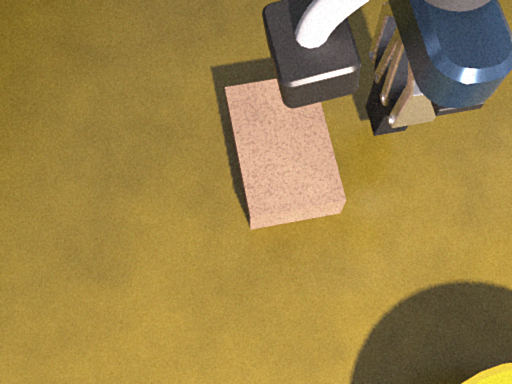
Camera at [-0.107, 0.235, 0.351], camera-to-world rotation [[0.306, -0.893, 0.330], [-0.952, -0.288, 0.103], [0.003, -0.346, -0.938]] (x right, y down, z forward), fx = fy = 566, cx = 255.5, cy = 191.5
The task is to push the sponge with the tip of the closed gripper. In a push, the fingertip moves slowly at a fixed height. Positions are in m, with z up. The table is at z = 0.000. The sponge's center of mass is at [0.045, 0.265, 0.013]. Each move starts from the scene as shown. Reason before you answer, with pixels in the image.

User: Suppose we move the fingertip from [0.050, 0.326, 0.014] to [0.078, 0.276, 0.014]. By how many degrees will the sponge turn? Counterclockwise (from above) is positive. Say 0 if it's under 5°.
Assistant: Center of mass: [282, 149]
Path: [197, 116] to [281, 102]
Looking along the push, its line passes 0.034 m left of the center of mass.
Pushing on the left turns it clockwise.
Answer: -38

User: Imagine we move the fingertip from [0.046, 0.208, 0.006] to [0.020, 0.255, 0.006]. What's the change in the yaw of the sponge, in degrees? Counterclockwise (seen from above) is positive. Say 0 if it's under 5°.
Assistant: Center of mass: [282, 149]
Path: [365, 177] to [285, 192]
Looking along the push, its line passes 0.027 m left of the center of mass.
Pushing on the left turns it clockwise.
Answer: -33

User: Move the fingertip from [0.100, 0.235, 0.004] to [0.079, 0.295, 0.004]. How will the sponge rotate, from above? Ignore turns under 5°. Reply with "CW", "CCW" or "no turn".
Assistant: Center of mass: [282, 149]
Path: [345, 99] to [254, 100]
Looking along the push, its line passes 0.042 m right of the center of mass.
Pushing on the right turns it counterclockwise.
Answer: CCW
